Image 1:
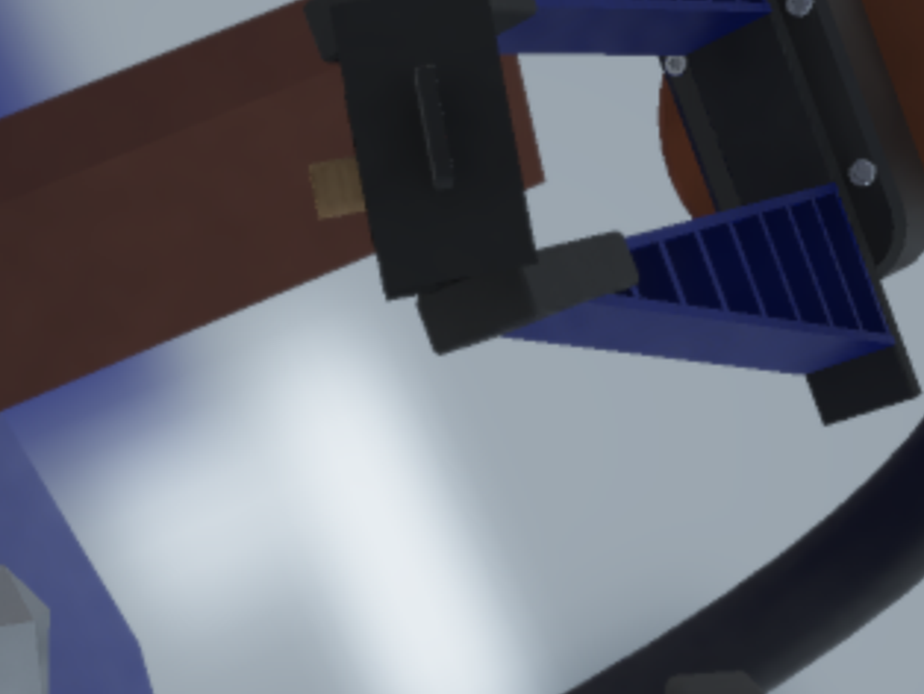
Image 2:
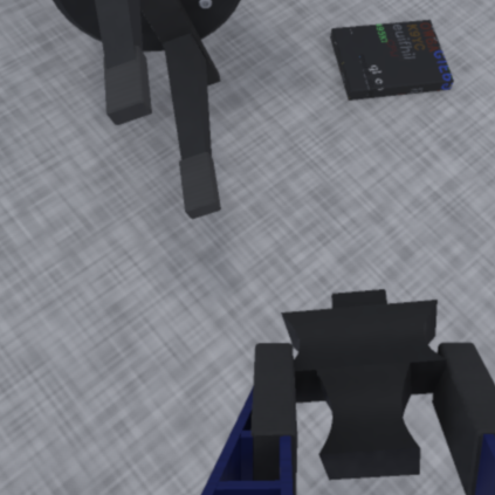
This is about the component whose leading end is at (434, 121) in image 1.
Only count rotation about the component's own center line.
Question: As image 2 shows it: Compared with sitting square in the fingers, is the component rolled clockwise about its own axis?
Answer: no
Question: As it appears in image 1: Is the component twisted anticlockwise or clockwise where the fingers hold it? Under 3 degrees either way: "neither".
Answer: clockwise
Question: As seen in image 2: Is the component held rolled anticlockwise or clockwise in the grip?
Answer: anticlockwise
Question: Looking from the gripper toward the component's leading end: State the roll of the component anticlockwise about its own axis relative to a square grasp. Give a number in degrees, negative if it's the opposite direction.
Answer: 10
